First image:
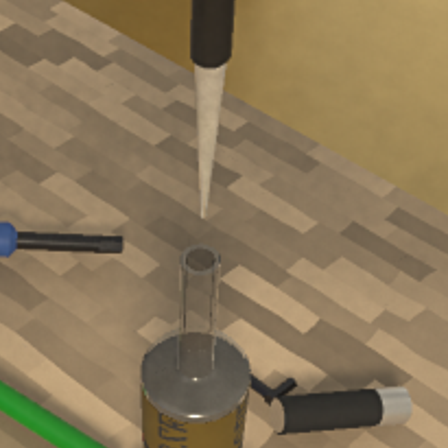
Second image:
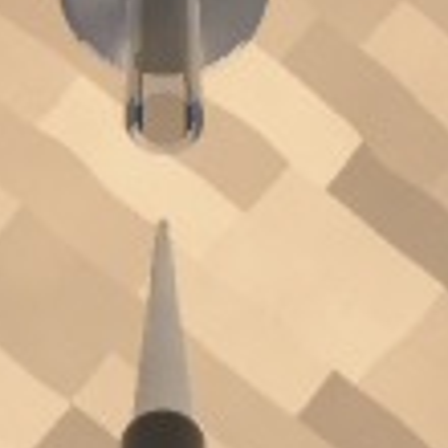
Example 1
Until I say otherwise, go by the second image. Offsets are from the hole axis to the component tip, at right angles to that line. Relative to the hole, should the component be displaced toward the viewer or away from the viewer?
Toward the viewer
